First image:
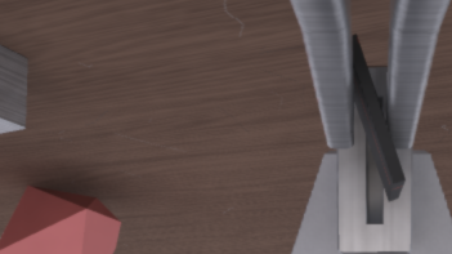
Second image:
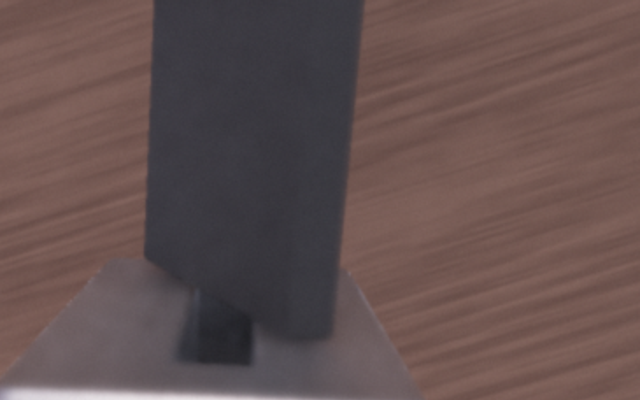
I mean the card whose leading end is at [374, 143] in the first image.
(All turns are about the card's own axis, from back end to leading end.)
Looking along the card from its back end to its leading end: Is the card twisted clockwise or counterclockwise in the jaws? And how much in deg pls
counterclockwise, 19°

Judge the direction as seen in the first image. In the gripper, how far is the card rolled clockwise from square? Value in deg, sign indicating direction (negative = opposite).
-19

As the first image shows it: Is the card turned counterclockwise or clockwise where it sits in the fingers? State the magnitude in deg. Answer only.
counterclockwise, 19°
